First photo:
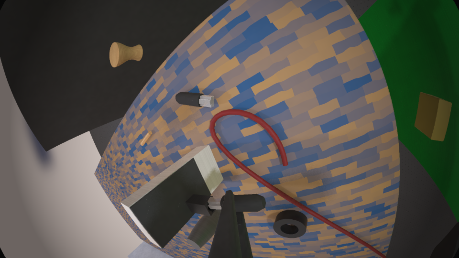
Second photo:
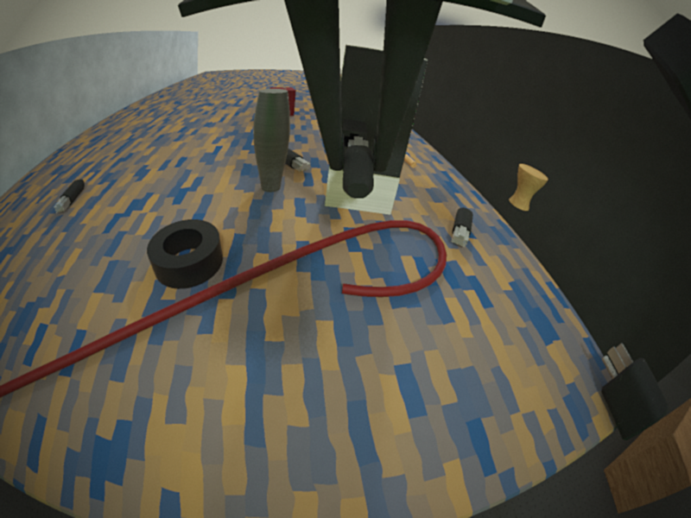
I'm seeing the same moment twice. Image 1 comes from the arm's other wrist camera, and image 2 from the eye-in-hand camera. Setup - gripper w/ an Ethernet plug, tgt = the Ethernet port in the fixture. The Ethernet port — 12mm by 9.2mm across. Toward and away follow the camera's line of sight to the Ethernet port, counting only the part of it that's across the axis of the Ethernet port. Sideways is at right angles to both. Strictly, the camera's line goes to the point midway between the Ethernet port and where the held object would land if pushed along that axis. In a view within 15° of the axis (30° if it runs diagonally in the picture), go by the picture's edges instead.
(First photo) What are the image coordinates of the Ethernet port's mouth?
(211, 206)

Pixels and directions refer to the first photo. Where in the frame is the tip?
(211, 203)

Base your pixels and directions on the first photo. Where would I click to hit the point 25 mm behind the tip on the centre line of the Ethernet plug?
(234, 203)

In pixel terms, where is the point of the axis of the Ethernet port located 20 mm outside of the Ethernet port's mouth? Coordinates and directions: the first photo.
(228, 208)

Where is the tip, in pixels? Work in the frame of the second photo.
(358, 144)

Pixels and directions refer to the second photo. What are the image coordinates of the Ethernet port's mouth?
(353, 142)

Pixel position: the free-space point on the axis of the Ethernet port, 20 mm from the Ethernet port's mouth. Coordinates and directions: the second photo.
(353, 153)

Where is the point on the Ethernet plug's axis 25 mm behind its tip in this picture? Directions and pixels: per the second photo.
(358, 163)

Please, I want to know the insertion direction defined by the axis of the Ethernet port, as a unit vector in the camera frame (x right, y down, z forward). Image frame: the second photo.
[0.02, -0.65, 0.76]

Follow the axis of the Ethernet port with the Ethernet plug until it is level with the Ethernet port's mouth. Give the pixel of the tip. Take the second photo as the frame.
(358, 144)

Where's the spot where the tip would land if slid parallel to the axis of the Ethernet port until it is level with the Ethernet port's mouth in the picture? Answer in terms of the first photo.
(210, 203)

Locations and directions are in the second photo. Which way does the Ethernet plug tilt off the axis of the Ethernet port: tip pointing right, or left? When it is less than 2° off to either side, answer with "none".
none

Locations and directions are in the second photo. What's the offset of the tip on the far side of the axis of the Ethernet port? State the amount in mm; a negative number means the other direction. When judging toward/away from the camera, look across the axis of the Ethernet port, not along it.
+2

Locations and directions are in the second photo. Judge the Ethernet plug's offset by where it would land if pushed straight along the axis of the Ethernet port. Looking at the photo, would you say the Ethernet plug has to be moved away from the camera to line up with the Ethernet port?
No

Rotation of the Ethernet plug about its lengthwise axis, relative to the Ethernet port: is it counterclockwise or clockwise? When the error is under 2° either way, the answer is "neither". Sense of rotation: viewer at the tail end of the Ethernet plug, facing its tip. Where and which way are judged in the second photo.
counterclockwise

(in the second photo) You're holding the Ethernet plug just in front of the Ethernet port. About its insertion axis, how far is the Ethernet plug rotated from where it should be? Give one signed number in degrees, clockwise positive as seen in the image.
-7°

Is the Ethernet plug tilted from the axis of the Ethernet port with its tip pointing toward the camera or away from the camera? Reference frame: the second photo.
toward

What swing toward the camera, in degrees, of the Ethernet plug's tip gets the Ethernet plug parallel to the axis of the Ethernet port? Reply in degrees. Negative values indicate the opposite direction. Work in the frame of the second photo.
-5

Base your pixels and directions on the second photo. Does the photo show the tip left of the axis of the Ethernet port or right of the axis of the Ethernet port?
right

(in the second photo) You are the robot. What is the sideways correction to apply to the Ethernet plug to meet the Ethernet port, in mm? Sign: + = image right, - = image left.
-3 mm

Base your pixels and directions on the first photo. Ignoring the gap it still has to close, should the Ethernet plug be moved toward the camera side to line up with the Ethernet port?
No

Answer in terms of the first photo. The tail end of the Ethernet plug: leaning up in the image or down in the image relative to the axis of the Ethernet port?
up

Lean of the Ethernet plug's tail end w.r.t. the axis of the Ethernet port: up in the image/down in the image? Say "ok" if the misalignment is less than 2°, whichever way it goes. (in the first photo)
up
